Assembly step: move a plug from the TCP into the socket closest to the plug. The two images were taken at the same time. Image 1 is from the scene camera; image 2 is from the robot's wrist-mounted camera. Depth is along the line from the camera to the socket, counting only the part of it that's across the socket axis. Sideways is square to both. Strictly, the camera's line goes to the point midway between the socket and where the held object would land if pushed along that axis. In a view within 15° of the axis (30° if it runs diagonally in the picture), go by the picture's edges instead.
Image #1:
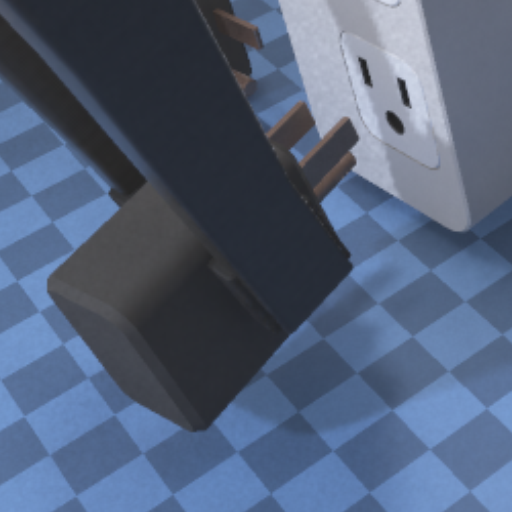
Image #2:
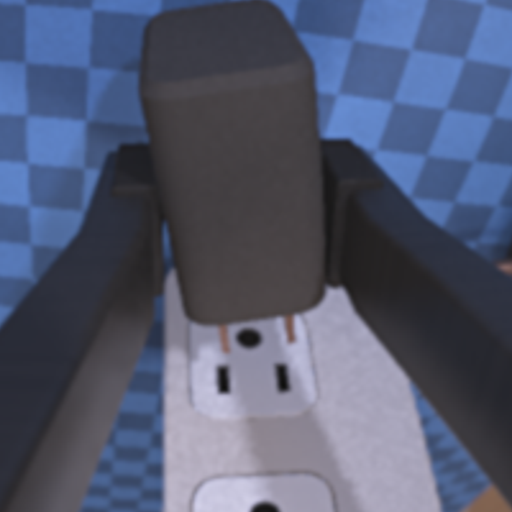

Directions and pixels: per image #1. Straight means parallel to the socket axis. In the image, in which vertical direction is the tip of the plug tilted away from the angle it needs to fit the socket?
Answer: Up
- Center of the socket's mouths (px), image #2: (251, 359)
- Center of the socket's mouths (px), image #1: (389, 101)
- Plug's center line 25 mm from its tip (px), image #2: (242, 220)
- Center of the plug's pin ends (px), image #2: (254, 320)
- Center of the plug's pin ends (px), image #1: (339, 136)
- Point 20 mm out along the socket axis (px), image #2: (257, 300)
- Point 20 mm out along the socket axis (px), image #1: (314, 152)
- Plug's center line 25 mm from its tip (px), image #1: (255, 223)
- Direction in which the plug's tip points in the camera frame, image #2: [0.16, 0.85, 0.51]
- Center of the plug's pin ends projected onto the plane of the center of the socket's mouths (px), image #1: (390, 101)
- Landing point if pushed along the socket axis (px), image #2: (250, 359)
